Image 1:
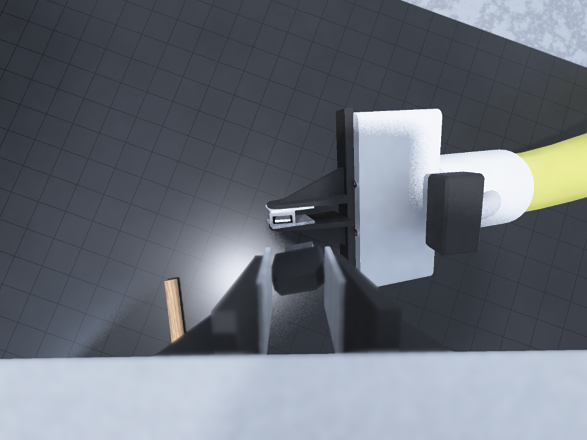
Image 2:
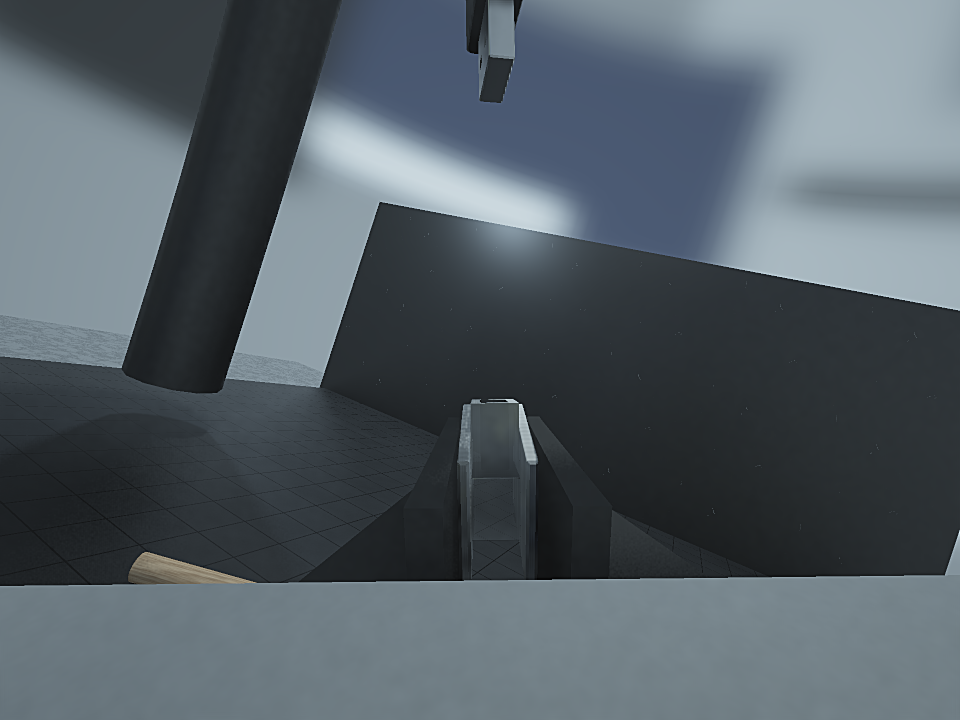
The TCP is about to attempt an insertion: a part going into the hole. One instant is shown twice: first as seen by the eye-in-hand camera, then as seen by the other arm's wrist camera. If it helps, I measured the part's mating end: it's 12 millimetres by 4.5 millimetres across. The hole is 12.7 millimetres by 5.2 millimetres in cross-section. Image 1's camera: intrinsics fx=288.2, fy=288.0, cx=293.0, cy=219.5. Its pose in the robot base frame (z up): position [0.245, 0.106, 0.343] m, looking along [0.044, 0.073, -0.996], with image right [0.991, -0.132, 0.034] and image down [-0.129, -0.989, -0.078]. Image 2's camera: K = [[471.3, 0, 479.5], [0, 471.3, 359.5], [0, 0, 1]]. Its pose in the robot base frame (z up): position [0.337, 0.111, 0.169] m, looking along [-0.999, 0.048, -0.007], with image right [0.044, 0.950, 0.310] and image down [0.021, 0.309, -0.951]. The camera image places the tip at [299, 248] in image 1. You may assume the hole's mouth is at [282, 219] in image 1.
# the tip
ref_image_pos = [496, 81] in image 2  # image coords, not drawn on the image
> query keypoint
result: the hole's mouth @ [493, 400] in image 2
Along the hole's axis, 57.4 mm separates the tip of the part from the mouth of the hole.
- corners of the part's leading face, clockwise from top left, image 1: [285, 246], [312, 241], [314, 250], [287, 255]
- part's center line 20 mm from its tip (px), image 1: [298, 267]
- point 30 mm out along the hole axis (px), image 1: [281, 233]
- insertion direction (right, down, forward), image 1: [-0.01, -0.25, 0.97]
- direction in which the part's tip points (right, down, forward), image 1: [0.05, -0.26, 0.97]
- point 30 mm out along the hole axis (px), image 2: [491, 247]
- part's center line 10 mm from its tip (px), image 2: [495, 30]
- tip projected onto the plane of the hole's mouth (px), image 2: [500, 403]
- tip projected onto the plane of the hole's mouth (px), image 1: [296, 217]
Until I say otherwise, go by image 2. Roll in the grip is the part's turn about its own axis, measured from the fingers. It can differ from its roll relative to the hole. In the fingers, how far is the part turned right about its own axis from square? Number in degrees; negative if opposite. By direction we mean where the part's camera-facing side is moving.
12
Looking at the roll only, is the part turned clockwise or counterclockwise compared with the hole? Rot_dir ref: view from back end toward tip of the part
counterclockwise
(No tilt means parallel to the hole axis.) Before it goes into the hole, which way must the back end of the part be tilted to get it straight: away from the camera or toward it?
The back end must be tilted 4° toward the camera.
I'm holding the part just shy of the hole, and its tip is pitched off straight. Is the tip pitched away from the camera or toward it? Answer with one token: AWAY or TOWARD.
TOWARD
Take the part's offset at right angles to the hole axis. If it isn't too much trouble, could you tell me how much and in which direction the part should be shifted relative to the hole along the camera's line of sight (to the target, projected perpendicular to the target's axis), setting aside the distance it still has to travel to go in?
9 mm away from the camera
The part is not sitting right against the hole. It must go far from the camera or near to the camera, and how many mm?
Far from the camera, by 9 mm.
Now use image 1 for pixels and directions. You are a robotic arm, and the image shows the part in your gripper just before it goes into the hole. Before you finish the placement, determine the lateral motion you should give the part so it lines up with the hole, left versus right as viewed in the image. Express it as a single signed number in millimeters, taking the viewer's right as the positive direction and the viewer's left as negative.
-9 mm
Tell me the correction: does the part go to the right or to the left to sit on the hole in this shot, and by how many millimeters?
To the left, 9 millimeters
